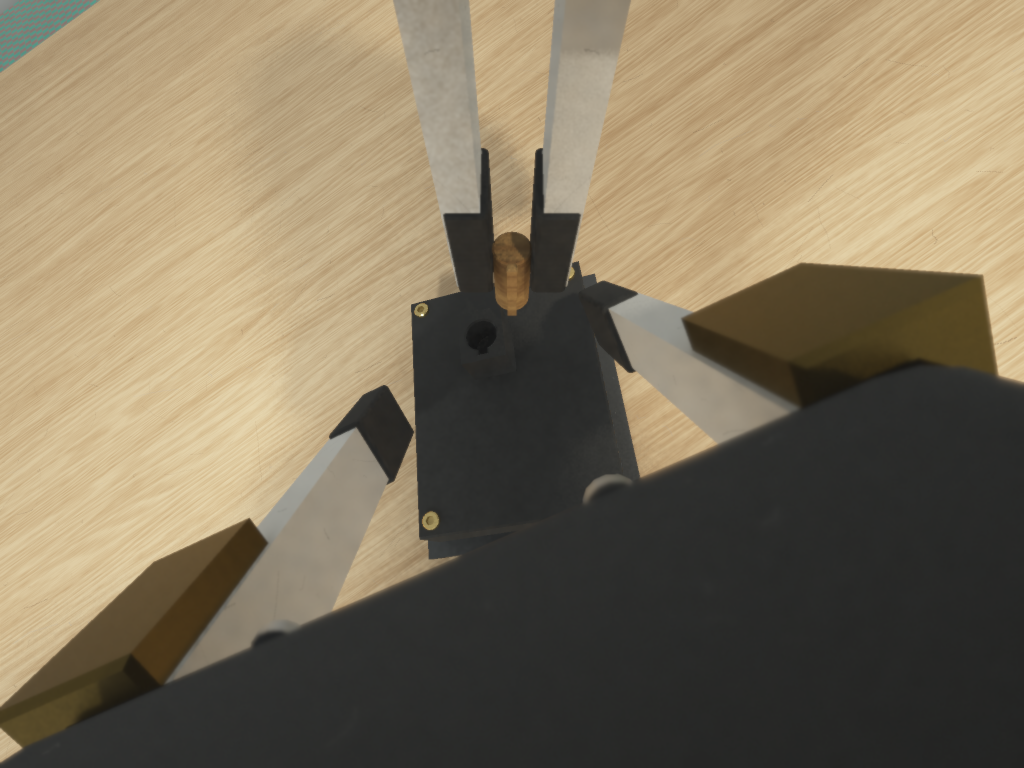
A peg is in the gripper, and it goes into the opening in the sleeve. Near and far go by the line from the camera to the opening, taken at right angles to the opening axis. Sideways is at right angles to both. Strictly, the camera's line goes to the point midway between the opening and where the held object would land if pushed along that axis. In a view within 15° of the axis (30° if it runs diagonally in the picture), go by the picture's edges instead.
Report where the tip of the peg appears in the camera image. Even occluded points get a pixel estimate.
(512, 296)
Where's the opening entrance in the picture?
(480, 334)
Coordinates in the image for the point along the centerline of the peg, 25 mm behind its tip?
(512, 253)
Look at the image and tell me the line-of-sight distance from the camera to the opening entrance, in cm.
16.8 cm
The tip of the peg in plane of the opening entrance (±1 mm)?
no
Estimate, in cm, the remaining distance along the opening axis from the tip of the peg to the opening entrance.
1.1 cm
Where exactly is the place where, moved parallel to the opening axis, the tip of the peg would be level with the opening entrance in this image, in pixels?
(519, 311)
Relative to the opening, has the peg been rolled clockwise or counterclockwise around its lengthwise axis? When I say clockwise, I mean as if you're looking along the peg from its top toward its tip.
clockwise
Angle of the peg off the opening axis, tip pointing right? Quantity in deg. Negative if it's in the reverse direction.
-12
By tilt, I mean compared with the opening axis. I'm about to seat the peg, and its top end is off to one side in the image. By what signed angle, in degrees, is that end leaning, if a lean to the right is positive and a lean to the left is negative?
12°
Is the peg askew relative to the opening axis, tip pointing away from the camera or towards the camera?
away
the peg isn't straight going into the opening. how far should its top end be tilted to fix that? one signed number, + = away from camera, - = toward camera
+10°
